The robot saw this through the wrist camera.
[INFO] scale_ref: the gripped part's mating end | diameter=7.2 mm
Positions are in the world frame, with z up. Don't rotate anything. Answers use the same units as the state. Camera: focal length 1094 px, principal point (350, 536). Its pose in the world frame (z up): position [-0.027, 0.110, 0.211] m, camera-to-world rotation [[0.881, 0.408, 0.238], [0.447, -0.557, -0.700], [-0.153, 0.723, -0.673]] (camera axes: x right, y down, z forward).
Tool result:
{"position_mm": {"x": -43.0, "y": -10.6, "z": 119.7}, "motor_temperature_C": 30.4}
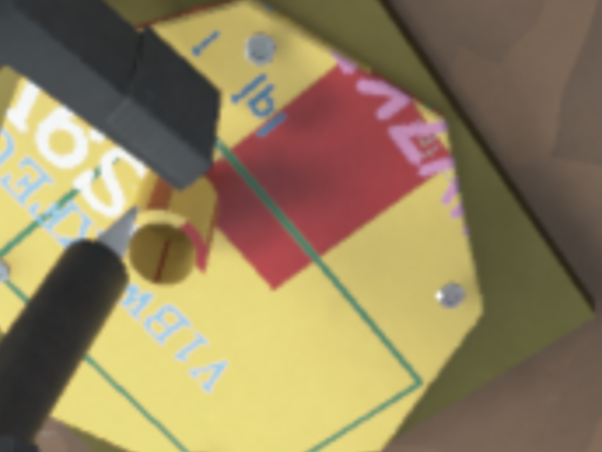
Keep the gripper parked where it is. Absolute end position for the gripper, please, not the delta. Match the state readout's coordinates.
{"x": -43.0, "y": -10.6, "z": 119.7}
